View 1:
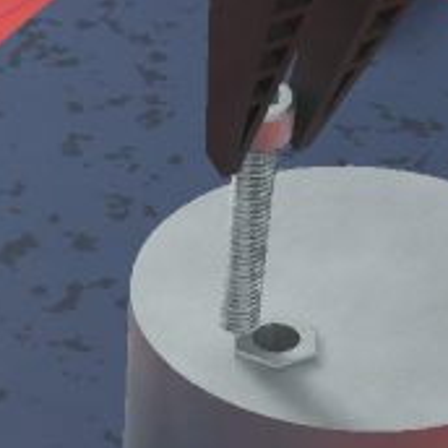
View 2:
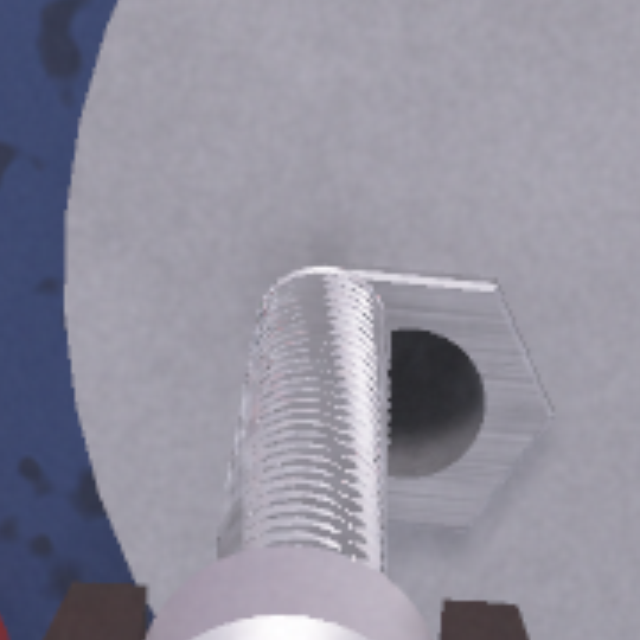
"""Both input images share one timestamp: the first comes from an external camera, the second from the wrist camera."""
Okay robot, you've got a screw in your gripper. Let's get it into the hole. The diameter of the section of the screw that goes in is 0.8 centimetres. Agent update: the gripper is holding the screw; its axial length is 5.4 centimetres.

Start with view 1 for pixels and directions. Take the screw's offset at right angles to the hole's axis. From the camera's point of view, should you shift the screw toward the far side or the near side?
The near side
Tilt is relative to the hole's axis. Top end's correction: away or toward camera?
away
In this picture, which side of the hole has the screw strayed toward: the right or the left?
It has strayed toward the left.
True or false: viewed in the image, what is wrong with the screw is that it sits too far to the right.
False
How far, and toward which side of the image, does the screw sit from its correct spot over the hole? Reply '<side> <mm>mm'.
left 7.5mm
